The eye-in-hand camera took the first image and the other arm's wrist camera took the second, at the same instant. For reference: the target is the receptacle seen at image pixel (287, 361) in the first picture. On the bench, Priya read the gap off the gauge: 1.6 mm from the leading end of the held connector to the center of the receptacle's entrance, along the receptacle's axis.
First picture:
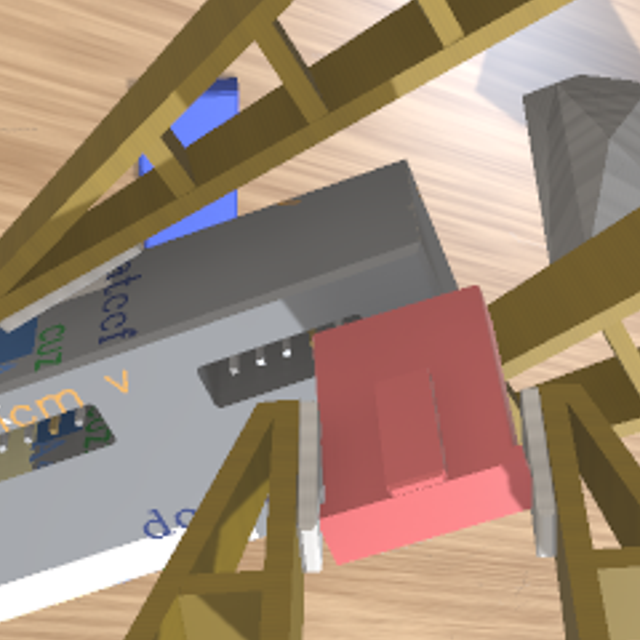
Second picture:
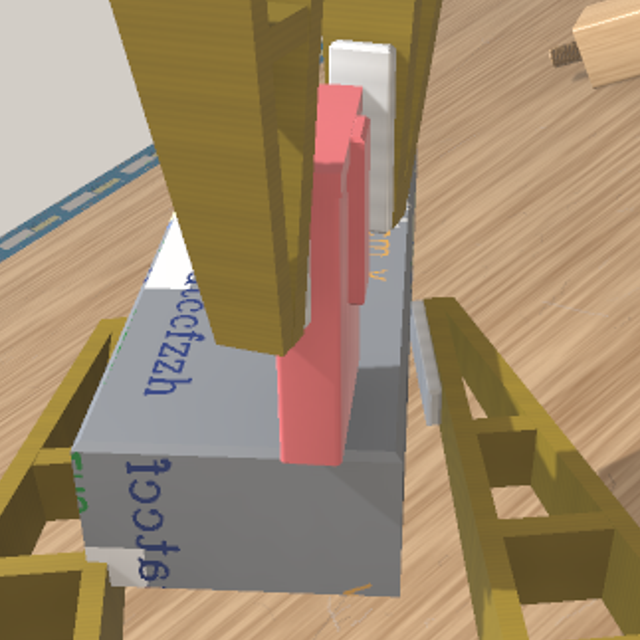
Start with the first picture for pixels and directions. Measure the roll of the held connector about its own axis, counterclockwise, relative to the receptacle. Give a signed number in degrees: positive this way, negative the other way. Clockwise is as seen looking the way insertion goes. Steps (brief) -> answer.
Across its tip, its midline runs from (319, 353) to (485, 302)
Matched to the receptacle, that would run from (320, 355) to (484, 300)
So it's rolled about 2° clockwise
Final answer: -2
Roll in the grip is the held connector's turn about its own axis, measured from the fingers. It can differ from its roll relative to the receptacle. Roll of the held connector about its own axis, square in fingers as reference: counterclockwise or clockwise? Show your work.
Across its tip, its midline runs from (319, 353) to (485, 302)
Square in the fingers, that would run from (315, 336) to (489, 320)
So it's rolled about 15° counterclockwise
Final answer: counterclockwise
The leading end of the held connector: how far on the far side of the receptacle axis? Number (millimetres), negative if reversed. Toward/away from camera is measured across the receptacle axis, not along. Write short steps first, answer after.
The first picture: tip at (402, 328), receptacle at (287, 361)
The second picture: tip at (322, 409), receptacle at (327, 351)
Let g be the gap along the axis, d the offset away from the first picture's camera, and s the offset to the right in the first picture
s ≈ 12.2 mm
In the first picture it looks -2.9 mm out along the axis: 0.6 g + 0.8 d - 0.05 s = -2.9
In the second picture it looks -5.5 mm out along the axis: 0.85 g + 0.19 d - 0.49 s = -5.5
Solving: g = 1.4 mm, d = -3.9 mm
Final answer: -3.9
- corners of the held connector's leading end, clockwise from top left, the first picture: (310, 333), (478, 281), (492, 323), (328, 373)
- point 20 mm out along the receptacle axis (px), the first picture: (294, 486)
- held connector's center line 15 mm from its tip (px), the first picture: (415, 418)
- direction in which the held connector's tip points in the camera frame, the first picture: [-0.12, -0.64, 0.76]
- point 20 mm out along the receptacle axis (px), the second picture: (324, 174)
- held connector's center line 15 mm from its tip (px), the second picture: (319, 269)
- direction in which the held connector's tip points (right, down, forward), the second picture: [0.00, 0.86, 0.51]
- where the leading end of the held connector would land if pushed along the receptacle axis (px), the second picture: (322, 422)
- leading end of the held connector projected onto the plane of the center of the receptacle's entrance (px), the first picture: (401, 319)
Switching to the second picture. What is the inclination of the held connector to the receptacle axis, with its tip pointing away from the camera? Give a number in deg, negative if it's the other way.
0
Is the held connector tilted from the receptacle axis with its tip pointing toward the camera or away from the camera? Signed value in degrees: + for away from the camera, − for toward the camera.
0
